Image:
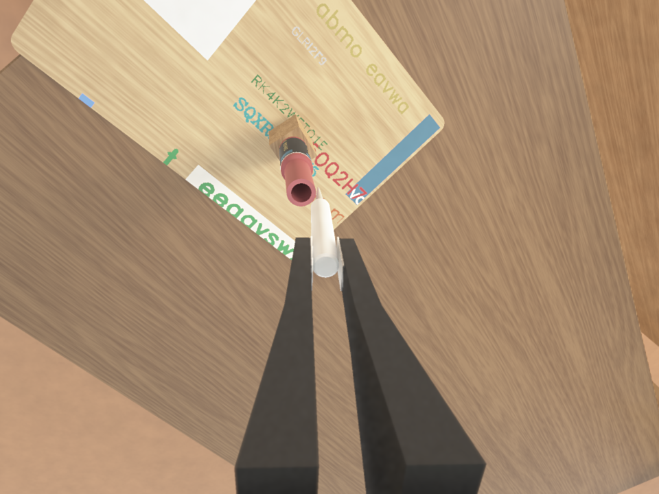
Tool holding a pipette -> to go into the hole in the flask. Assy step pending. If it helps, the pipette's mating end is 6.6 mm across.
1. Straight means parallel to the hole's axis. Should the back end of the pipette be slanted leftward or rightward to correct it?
It should be slanted rightward.
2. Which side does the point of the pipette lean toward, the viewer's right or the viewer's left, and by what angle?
The viewer's right, 3°
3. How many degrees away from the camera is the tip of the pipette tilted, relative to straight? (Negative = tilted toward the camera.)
7°
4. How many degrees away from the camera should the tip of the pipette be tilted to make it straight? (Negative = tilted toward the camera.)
-7°
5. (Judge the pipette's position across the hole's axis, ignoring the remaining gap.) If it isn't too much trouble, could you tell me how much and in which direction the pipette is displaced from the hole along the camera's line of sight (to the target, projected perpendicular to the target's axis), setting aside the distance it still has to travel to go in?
2 mm toward the camera
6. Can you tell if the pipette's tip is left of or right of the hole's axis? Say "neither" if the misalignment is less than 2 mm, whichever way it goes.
Right
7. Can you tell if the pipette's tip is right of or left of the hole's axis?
Right
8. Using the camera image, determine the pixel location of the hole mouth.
(301, 192)
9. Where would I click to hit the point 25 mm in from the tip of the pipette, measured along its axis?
(319, 198)
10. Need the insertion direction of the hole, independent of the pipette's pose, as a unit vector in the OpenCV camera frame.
[-0.13, -0.50, 0.85]
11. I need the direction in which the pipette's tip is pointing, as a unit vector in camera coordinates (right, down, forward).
[-0.05, -0.40, 0.91]
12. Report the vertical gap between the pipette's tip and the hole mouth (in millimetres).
2
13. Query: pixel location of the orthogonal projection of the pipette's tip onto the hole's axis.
(301, 194)
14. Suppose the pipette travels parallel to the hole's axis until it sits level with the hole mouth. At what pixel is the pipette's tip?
(317, 186)
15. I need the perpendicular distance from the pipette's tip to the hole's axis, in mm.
13
